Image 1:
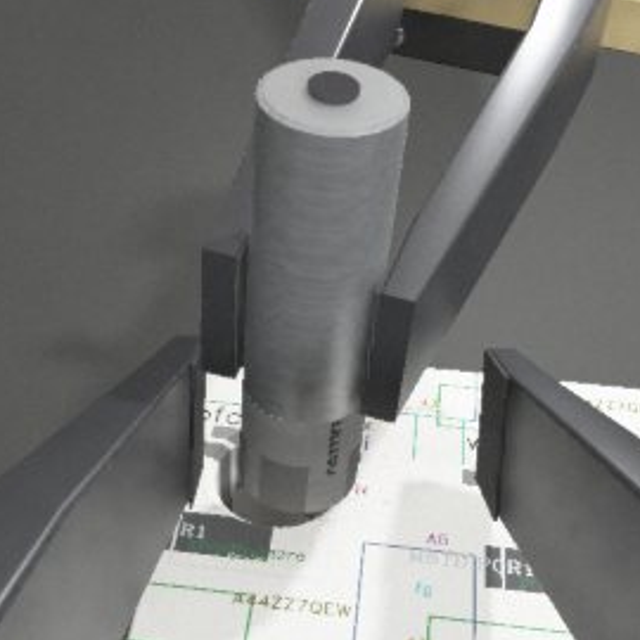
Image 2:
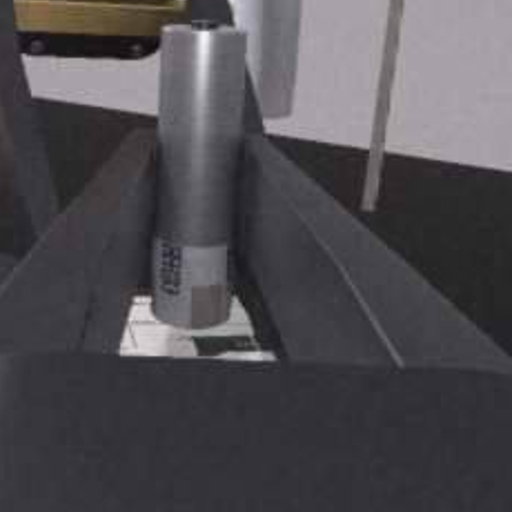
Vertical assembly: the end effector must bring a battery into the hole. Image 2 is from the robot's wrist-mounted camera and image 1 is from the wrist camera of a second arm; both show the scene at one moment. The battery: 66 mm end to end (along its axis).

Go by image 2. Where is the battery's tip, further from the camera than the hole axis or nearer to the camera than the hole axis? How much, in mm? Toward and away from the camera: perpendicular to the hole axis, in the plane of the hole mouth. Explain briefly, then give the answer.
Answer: Image 2: lower end at (190, 312), hole at (212, 374)
Image 1: lower end at (297, 469), hole at (278, 473)
Let g be the gap along the axis, d the offset away from image 2's camera, and s the offset to the right in image 2
s ≈ -6.2 mm
In image 2 it looks 12.8 mm out along the axis: 0.88 g + 0.47 d + 0.01 s = 12.8
In image 1 it looks 0.7 mm out along the axis: 0.68 g - 0.68 d + 0.28 s = 0.7
Solving: g = 10.8 mm, d = 7.2 mm
=> Further, 7.2 mm
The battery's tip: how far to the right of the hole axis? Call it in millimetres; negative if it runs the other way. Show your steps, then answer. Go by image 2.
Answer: Lower end at (190, 312), hole at (212, 374)
Gap along the axis ≈ 10.7 mm
Pushed straight in, it lands at (186, 355)
Its miss has a component of 27.4 px to the left
Scale that way ≈ 4.42 px/mm
Offset = 27.4 / 4.42 = 6.2 mm
=> -6.2
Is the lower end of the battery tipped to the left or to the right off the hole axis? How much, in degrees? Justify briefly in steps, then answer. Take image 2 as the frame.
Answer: Lower end at (190, 312)
50 mm back along its center line: (201, 97)
If it were straight, that would be at (210, 97)
The difference has a component of 8.9 px to the left
At about 4.64 px/mm, that's 8.9 / 4.64 = 1.9 mm
Its tail end leans asin(1.9 / 50) = 2° that way, so its lower end points to the right
=> Right, 2°
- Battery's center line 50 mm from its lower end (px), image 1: (323, 199)
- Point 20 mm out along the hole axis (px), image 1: (280, 385)
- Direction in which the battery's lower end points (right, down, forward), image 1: [-0.06, 0.75, 0.66]
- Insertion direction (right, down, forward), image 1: [-0.02, 0.76, 0.65]
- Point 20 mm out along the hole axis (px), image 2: (220, 290)
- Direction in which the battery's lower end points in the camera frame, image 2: [-0.04, 0.98, 0.21]
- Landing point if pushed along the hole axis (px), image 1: (295, 515)
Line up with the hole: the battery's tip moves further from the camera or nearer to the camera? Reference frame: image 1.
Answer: Further
